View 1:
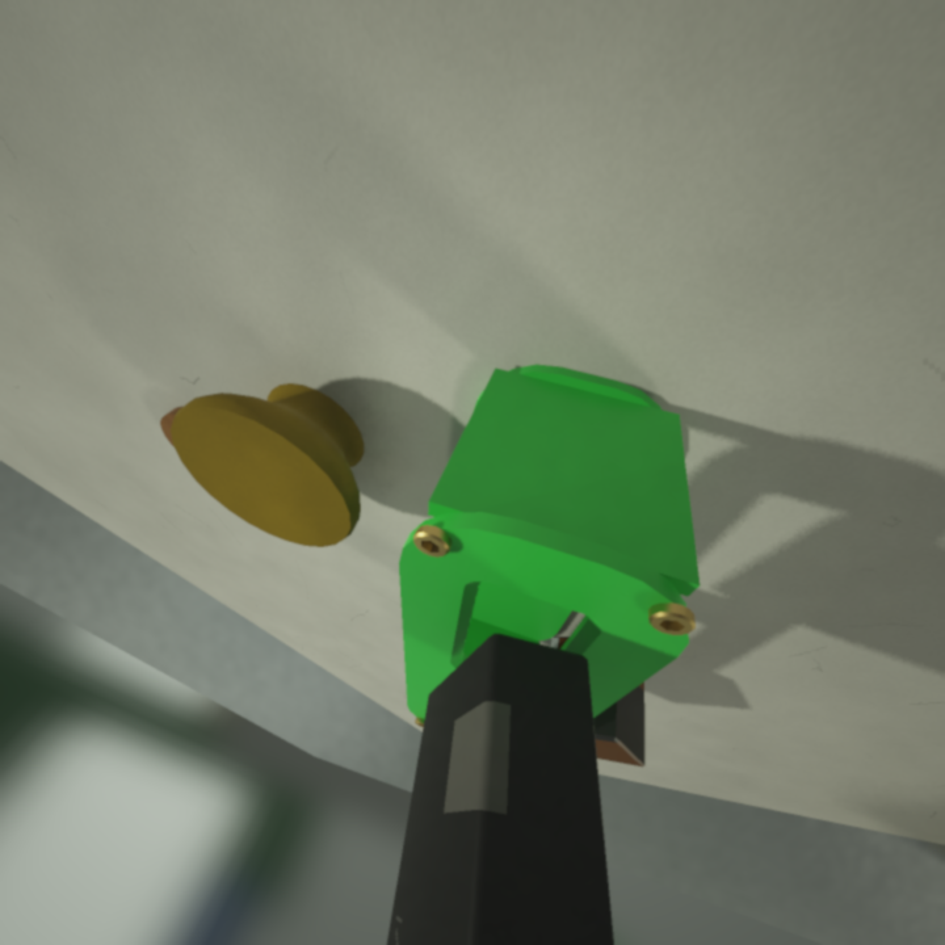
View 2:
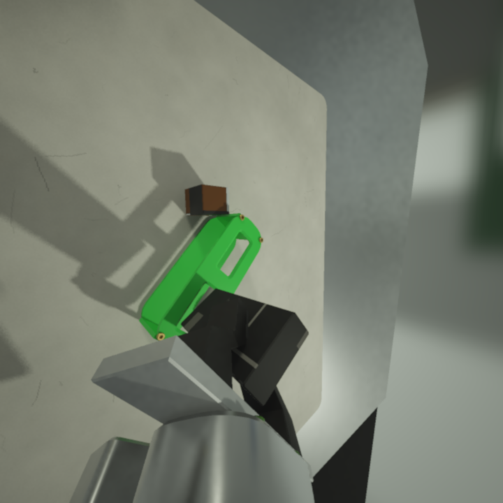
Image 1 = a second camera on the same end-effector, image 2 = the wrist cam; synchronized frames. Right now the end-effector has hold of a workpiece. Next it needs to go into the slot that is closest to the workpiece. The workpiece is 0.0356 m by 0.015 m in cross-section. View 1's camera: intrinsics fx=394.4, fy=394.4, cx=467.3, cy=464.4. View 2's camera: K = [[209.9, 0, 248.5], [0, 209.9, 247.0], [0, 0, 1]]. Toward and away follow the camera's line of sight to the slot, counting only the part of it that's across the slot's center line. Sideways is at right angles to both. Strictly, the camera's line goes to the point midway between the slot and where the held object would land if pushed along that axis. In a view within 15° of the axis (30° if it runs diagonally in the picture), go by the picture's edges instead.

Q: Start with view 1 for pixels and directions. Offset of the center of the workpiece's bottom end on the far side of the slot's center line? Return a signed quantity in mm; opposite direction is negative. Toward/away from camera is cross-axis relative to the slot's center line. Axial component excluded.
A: 0.4
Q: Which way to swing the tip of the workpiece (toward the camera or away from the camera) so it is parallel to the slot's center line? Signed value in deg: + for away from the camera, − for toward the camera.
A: 0
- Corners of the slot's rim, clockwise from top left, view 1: [478, 585], [590, 623], [534, 695], [458, 667]
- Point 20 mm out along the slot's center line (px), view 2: [214, 317]
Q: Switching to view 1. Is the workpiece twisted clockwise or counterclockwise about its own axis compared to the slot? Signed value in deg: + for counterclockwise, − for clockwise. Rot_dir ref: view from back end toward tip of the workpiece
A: -13
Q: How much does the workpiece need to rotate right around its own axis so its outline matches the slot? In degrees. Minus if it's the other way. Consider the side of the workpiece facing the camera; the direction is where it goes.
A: -13
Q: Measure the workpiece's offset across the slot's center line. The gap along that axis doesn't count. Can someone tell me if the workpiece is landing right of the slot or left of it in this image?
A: It's landing left of it.
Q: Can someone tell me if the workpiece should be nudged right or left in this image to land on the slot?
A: It should be nudged right.
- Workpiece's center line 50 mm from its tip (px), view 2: [238, 331]
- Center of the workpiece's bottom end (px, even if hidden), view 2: [204, 311]
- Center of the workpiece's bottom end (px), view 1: [495, 677]
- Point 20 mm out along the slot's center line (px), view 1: [480, 788]
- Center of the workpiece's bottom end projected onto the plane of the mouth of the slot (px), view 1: [502, 648]
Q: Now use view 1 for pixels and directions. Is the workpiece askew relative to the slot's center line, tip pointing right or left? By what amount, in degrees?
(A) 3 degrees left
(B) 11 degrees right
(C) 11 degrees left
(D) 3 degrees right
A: C
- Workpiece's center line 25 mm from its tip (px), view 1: [482, 891]
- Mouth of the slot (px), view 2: [199, 309]
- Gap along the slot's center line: 5.0 mm
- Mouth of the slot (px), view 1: [510, 650]
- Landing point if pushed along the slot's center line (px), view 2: [201, 309]
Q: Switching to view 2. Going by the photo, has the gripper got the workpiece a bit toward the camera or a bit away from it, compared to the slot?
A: A bit away from the camera, 1.5 mm.
